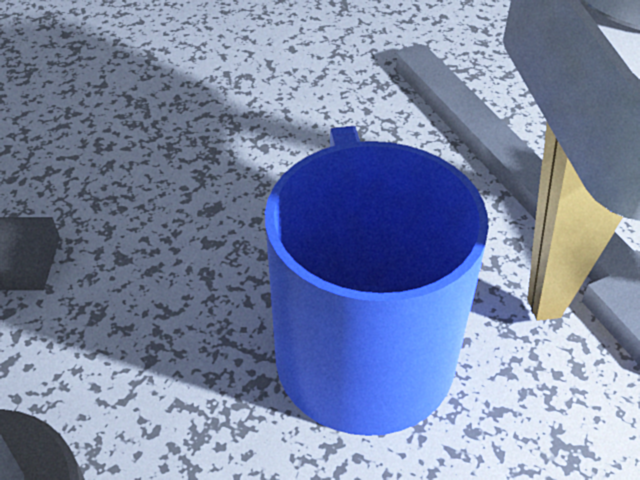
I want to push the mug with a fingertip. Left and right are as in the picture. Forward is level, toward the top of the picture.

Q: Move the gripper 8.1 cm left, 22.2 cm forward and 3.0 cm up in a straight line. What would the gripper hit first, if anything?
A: Nothing
